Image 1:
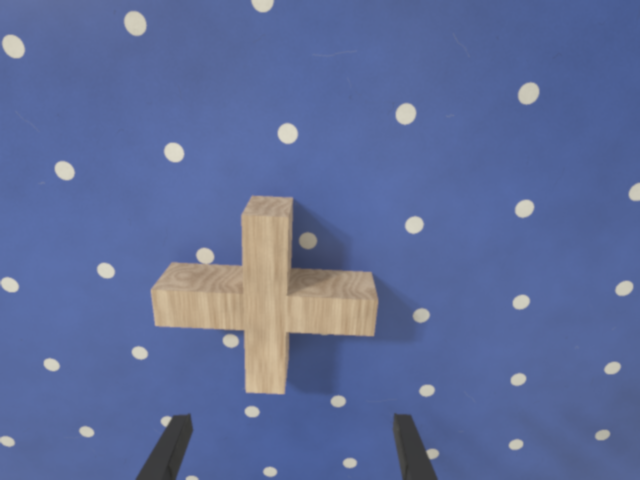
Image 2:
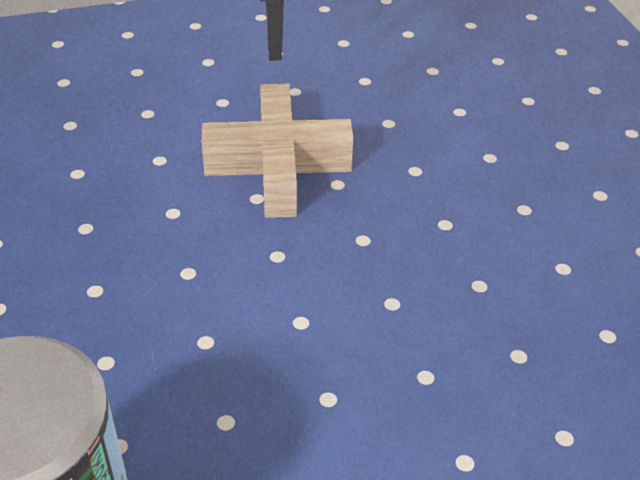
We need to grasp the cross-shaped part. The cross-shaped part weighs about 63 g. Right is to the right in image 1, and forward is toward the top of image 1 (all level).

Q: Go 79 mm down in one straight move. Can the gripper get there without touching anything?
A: No
